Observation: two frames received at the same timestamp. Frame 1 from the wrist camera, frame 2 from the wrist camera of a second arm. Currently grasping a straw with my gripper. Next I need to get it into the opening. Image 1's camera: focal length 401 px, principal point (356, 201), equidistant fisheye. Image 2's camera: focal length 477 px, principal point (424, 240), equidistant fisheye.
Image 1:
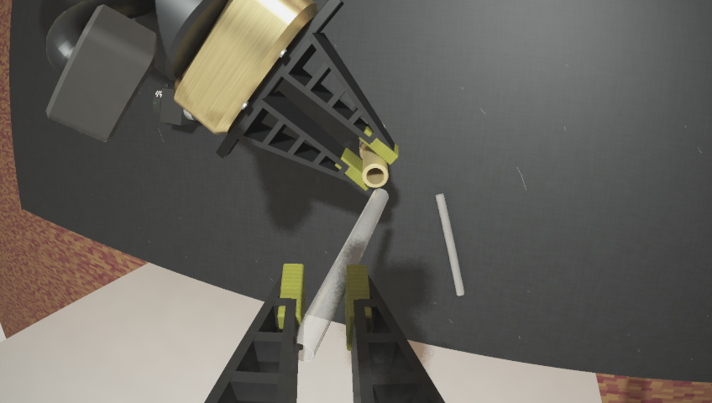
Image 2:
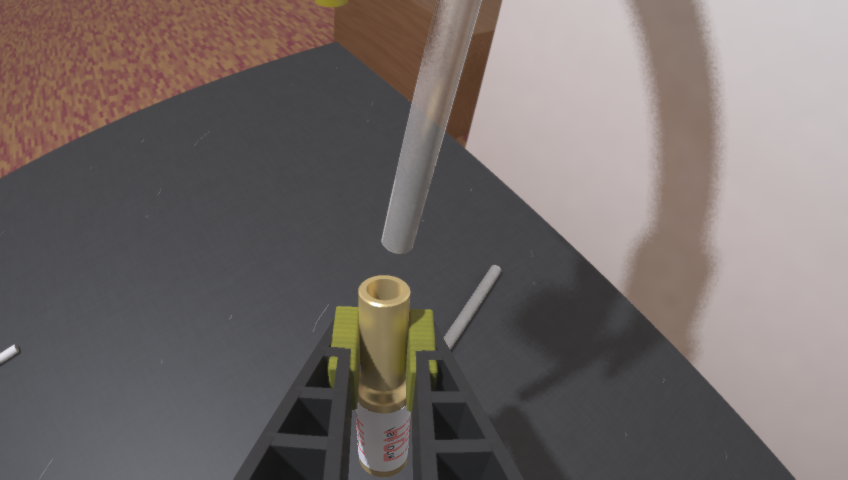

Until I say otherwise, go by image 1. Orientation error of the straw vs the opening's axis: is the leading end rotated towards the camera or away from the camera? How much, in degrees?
1° away
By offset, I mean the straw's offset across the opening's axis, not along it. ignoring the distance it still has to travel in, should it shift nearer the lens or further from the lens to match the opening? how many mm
nearer the lens, 6.0 mm
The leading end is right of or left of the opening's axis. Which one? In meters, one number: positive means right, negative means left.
0.0020
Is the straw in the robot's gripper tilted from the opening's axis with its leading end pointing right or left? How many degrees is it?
14° right
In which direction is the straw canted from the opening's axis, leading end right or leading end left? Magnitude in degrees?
14° right
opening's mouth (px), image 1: (375, 176)
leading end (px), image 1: (380, 196)
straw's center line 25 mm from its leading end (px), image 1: (367, 221)
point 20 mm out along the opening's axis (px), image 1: (376, 194)
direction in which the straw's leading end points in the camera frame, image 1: [0.27, -0.44, 0.86]
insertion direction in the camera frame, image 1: [0.03, -0.46, 0.89]
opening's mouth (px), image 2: (384, 289)
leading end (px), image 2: (397, 242)
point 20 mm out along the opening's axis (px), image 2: (385, 218)
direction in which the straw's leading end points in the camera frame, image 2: [-0.22, 0.73, 0.64]
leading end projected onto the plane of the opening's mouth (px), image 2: (396, 276)
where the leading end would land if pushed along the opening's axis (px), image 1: (379, 186)
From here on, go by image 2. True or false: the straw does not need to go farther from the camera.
True
